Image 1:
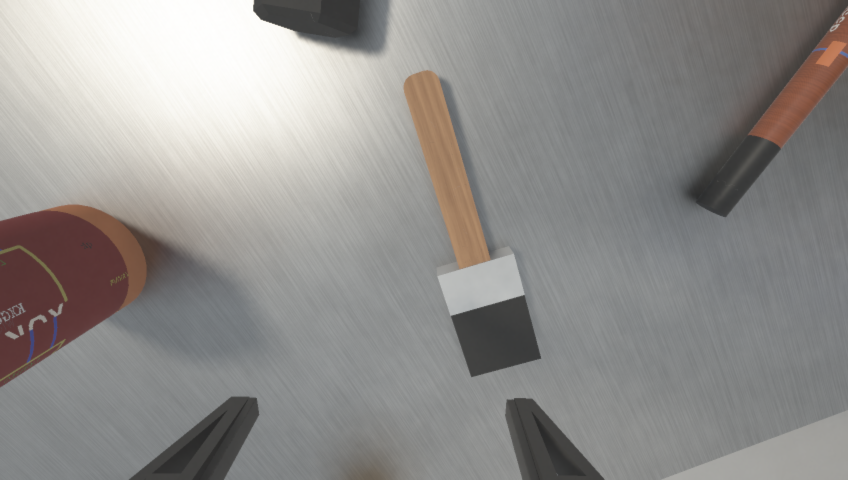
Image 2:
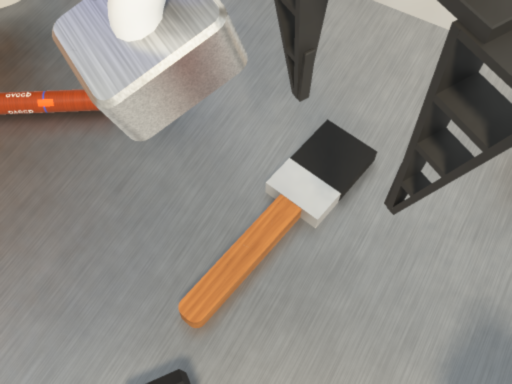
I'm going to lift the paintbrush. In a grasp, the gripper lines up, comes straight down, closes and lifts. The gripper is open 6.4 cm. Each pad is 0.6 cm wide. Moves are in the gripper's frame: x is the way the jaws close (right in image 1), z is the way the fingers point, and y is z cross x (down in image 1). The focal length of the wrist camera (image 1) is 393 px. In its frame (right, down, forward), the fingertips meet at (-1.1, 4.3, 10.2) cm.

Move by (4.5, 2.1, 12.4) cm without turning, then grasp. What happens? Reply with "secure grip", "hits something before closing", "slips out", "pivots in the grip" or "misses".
secure grip

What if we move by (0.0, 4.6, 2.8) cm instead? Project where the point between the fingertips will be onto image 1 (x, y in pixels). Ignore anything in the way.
(392, 456)

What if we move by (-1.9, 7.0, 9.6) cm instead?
(367, 387)
